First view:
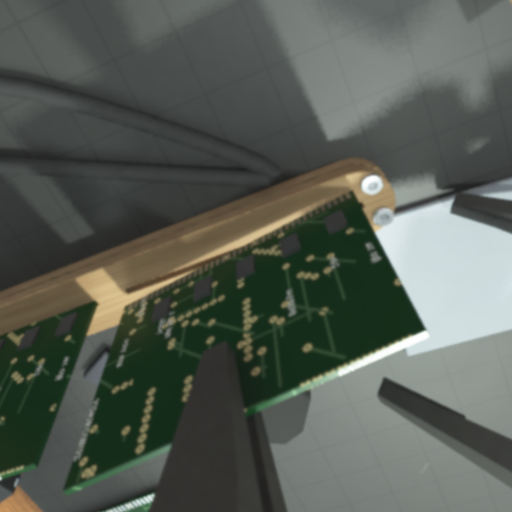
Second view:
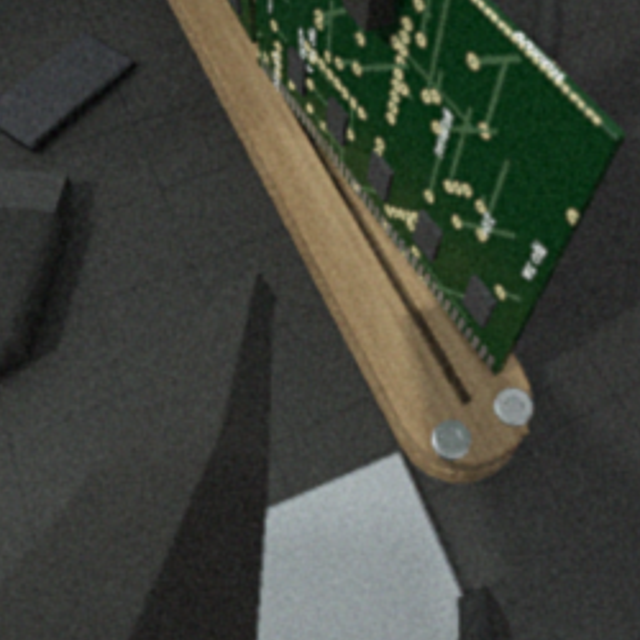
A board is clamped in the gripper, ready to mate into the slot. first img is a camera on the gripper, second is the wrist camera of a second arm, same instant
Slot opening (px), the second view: [359, 217]
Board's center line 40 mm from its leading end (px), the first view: [233, 337]

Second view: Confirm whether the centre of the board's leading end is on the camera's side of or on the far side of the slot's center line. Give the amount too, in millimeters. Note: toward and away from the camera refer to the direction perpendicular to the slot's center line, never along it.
Far side, 2 mm
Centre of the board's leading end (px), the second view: [365, 201]
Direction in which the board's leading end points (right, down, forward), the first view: [0.01, -0.36, 0.93]
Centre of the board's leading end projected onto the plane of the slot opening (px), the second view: [365, 209]

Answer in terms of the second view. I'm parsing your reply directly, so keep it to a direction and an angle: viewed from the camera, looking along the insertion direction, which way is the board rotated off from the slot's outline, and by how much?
counterclockwise 6.7°

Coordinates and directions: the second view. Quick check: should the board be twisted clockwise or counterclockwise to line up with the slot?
clockwise
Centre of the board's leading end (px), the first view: [234, 252]
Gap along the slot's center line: 3 mm
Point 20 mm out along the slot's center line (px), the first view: [240, 289]
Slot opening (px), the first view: [239, 250]
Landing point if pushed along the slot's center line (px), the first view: [234, 246]

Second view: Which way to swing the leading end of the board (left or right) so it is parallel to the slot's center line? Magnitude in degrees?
Right, 3.5°

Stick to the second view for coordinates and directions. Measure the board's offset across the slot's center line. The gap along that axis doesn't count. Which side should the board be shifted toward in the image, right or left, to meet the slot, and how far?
Left, 1 mm

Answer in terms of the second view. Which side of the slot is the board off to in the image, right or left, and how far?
Right, 1 mm
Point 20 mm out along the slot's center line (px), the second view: [360, 153]

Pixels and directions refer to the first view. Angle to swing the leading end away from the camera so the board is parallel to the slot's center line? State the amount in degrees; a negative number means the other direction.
-3.6

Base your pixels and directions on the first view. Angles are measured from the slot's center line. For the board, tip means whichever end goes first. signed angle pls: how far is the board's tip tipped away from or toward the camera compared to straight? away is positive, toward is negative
+3.6°
